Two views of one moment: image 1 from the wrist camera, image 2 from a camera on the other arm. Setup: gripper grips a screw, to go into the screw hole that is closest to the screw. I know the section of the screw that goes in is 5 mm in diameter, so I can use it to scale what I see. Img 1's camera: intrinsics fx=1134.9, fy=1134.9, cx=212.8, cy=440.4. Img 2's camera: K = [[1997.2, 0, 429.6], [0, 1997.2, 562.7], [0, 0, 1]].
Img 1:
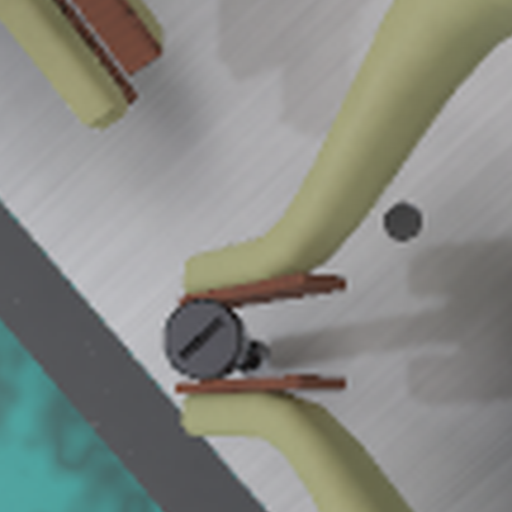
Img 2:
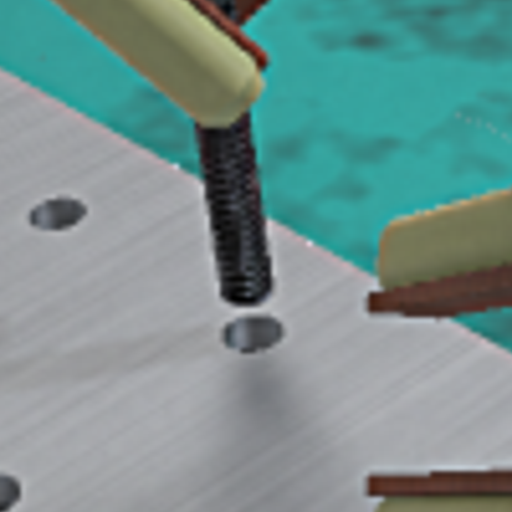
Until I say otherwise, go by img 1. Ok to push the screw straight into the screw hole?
Yes. It's lined up and straight, so guide it straight in.
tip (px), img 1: [247, 356]
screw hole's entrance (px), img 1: [251, 357]
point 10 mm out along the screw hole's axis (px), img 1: [241, 352]
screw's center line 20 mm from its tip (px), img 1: [223, 347]
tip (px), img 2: [247, 293]
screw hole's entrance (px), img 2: [253, 333]
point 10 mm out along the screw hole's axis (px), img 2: [239, 241]
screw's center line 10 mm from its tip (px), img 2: [233, 197]
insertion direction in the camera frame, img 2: [0.06, 0.72, 0.69]
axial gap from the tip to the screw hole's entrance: 0.0043 m
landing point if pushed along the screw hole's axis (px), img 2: [253, 332]
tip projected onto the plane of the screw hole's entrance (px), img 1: [251, 358]
